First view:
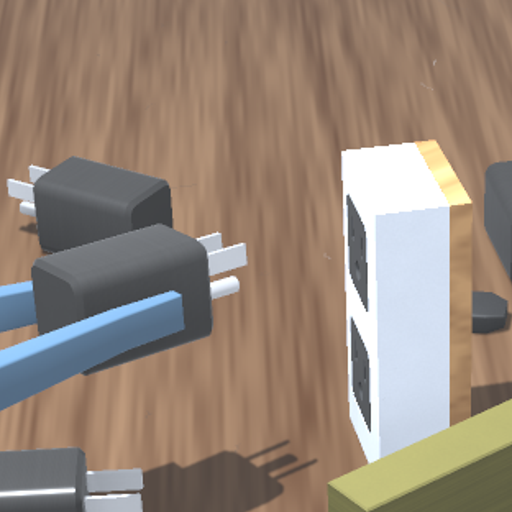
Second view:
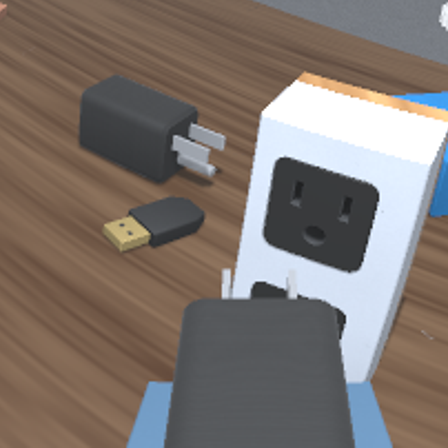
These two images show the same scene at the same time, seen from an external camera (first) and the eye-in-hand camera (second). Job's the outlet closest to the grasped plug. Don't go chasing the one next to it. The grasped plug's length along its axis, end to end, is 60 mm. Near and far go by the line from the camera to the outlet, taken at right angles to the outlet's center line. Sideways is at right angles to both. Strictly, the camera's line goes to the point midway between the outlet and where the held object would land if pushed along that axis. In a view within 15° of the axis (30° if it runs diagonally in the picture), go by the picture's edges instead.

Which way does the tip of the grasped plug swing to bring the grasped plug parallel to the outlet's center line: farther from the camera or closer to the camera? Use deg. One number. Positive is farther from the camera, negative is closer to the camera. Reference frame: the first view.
-23
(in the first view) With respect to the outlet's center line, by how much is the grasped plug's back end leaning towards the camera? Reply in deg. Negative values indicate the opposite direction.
23
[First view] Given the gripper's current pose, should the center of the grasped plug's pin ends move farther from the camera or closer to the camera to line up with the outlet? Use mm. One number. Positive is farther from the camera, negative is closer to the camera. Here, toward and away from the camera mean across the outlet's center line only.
1.8
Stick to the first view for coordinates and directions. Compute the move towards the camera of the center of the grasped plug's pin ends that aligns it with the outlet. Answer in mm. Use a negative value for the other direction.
-1.8
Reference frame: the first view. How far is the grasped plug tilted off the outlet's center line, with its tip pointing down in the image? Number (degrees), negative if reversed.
-8
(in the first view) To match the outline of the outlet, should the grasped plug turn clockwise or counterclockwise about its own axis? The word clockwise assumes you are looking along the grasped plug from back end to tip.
Clockwise
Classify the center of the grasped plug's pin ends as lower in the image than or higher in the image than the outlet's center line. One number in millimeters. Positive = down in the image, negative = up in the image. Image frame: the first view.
-1.1
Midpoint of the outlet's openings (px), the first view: (357, 253)
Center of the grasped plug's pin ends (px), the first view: (234, 264)
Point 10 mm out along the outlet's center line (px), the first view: (324, 257)
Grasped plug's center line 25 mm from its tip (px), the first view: (162, 286)
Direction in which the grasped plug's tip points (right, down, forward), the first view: [0.79, -0.28, 0.54]
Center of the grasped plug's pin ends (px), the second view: (259, 298)
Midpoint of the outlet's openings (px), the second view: (317, 217)
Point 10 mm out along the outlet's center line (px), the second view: (302, 238)
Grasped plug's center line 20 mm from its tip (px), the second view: (259, 362)
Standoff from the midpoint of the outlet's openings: 36.8 mm
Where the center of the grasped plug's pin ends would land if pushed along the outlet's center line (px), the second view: (323, 213)
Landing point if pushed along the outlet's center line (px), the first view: (357, 249)
